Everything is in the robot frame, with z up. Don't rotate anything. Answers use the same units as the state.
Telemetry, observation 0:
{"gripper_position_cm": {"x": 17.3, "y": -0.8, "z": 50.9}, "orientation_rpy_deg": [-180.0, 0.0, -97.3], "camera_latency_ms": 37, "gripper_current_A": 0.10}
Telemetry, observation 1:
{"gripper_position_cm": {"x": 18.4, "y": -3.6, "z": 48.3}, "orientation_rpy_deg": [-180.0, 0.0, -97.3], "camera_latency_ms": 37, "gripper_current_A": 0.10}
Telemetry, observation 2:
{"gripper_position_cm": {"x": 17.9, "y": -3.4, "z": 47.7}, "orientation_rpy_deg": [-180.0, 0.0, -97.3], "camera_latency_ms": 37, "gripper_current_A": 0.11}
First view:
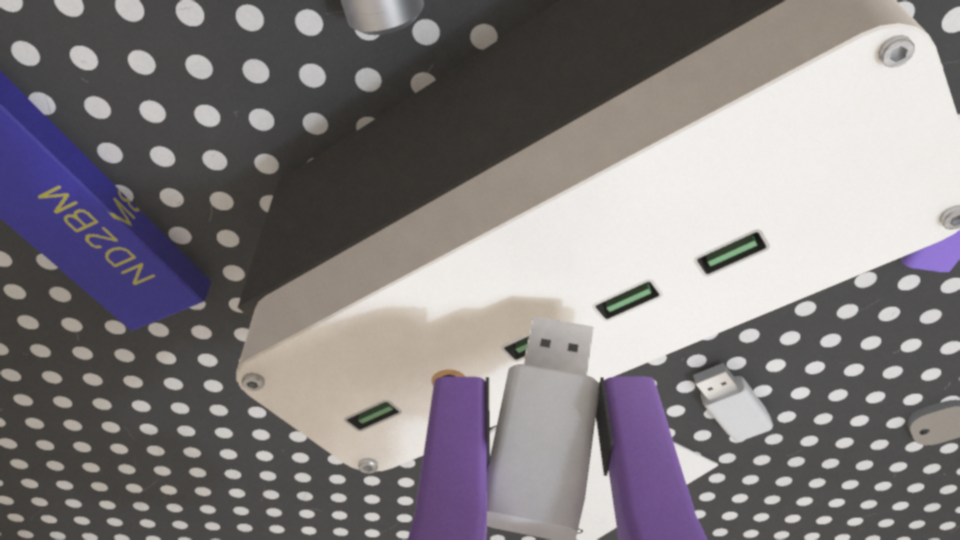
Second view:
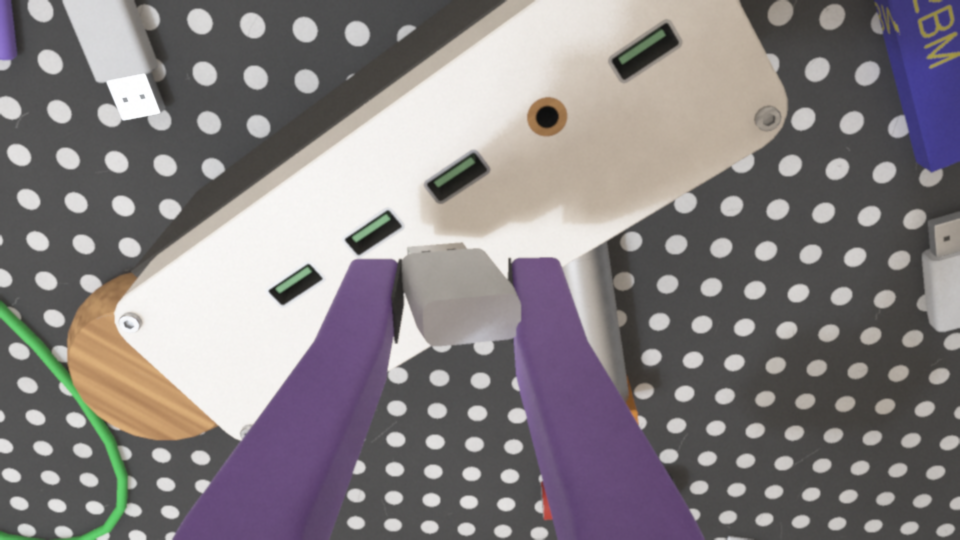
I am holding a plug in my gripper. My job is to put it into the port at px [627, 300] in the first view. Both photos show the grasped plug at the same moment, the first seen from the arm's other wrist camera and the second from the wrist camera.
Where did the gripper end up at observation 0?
{"x": 17.3, "y": -0.8, "z": 50.9}
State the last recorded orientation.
[-180.0, 0.0, -97.3]
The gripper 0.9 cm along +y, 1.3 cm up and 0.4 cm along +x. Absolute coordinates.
{"x": 18.3, "y": -2.5, "z": 49.0}
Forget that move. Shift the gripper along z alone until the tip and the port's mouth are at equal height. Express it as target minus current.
{"x": 0.0, "y": 0.0, "z": -0.8}
